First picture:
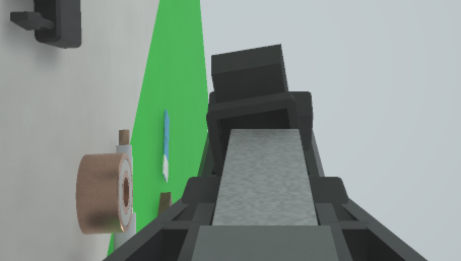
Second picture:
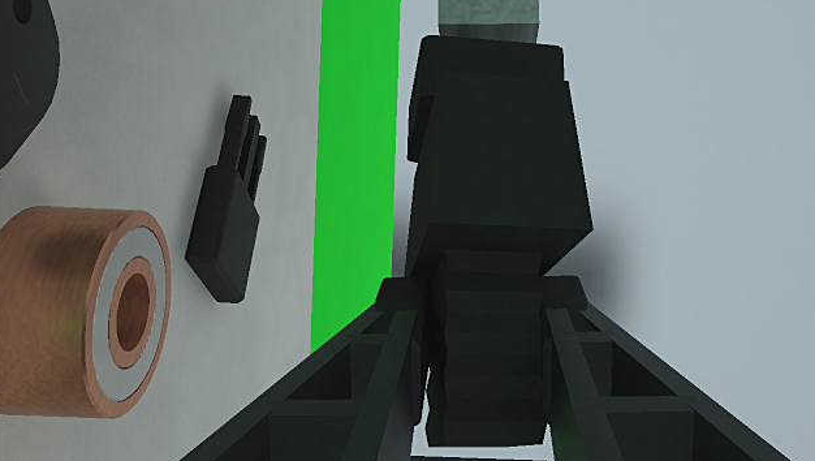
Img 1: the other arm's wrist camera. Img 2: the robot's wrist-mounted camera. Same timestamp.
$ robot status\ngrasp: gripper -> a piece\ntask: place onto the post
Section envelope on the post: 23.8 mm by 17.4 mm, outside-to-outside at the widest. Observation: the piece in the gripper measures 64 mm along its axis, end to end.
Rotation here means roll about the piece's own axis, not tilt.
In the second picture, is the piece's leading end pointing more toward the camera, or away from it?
Away
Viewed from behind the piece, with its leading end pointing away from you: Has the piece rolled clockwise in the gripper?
Yes
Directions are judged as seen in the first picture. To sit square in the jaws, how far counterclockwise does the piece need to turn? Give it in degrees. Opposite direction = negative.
-9.4
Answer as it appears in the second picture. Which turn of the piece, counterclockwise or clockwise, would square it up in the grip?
Counterclockwise
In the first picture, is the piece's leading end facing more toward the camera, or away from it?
Toward
